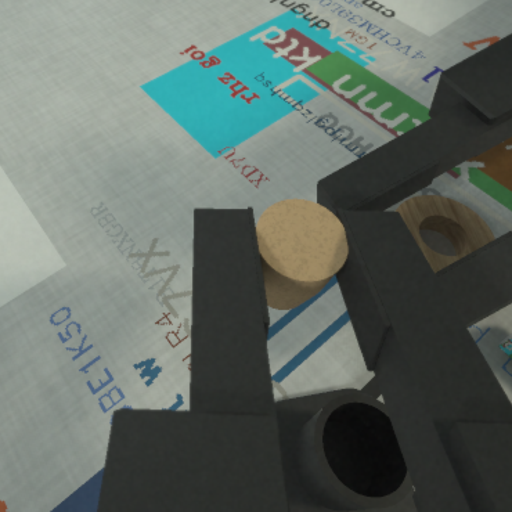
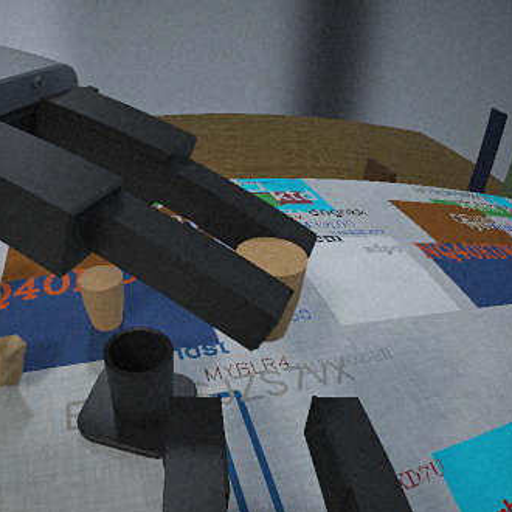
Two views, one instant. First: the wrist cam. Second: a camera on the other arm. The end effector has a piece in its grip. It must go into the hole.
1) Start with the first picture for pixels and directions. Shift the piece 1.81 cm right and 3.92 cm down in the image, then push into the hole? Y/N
No. Tilt the piece's rear end 3° up in the image, pivoting on its leading end. Then make that move, and push it straight in.
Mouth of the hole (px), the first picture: (364, 447)
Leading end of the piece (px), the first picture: (280, 283)
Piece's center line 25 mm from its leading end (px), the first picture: (298, 243)
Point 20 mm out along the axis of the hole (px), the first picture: (392, 435)
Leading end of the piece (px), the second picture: (264, 326)
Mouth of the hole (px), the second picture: (138, 350)
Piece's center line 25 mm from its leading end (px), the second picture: (271, 263)
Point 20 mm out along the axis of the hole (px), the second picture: (133, 307)
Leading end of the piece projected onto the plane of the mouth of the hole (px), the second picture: (258, 351)
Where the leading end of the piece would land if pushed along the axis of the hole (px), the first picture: (274, 299)
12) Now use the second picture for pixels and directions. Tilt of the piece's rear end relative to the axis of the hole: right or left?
Left
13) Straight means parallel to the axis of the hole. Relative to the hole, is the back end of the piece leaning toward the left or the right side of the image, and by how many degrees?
Toward the left side, 3 degrees
